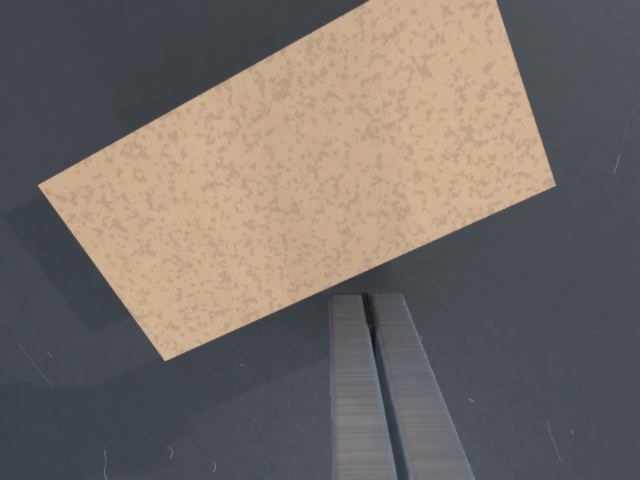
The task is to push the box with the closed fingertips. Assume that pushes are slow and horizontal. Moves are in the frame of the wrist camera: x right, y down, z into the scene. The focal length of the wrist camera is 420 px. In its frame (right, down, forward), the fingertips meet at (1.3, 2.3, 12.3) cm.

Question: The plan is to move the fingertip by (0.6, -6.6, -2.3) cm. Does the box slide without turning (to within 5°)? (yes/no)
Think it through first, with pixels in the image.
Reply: The push goes from (365, 319) to (401, 59).
In the image, it goes mostly up.
The center of mass is at (301, 166). Projected to the push's height, it's at (303, 159).
The push's line passes right of the center of mass.
Pushing up, right of the center of mass, turns it counterclockwise.
Answer: no
